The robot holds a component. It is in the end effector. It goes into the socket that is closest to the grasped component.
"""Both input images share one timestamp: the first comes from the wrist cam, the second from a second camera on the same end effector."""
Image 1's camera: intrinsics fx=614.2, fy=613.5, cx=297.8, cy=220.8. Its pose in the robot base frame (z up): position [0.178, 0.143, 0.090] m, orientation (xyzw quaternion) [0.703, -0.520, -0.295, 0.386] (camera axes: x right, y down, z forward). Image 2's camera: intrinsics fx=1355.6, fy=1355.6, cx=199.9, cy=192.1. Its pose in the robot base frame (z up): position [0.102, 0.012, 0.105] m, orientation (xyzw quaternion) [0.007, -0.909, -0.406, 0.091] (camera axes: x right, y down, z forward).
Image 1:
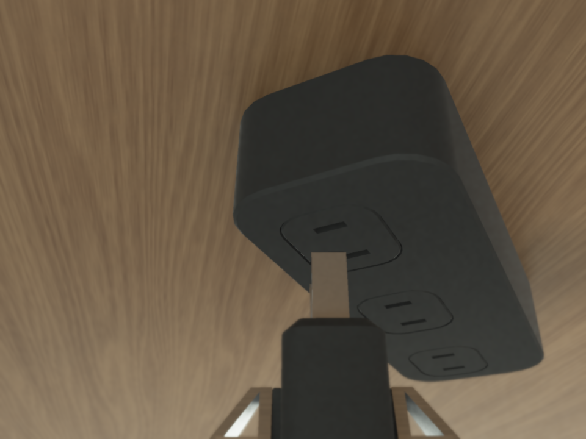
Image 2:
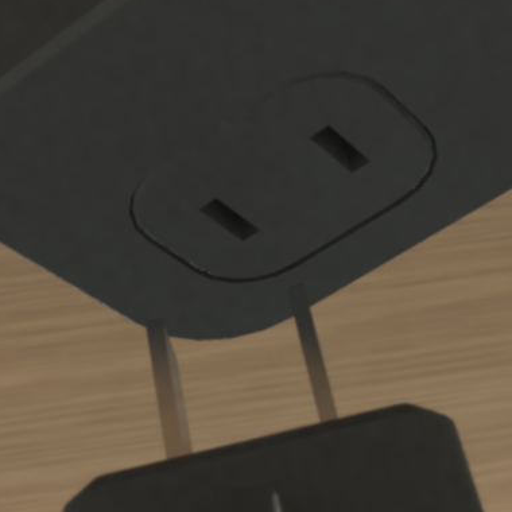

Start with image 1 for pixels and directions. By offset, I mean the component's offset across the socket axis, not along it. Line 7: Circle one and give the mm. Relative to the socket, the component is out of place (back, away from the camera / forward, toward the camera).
Forward, toward the camera, 8 mm

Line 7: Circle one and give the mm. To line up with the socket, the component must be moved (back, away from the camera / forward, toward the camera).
Back, away from the camera, 8 mm

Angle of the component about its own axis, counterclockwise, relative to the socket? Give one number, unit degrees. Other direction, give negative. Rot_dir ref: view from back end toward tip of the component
-27

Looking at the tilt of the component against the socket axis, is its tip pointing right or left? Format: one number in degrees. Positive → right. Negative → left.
-1

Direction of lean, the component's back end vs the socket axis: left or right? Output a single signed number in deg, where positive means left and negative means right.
-1

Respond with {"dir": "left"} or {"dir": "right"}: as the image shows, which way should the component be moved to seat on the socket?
{"dir": "right"}

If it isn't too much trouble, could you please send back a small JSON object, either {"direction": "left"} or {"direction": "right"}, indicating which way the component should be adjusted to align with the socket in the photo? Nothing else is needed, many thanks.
{"direction": "right"}
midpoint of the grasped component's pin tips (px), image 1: [326, 268]
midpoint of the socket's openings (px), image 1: [342, 241]
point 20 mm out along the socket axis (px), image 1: [345, 330]
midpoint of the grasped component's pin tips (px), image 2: [230, 320]
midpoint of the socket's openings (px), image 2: [284, 185]
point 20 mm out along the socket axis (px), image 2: [332, 365]
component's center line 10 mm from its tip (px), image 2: [249, 415]
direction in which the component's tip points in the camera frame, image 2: [-0.15, -0.73, 0.67]
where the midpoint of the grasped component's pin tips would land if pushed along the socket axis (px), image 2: [210, 231]
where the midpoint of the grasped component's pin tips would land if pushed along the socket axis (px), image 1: [326, 222]
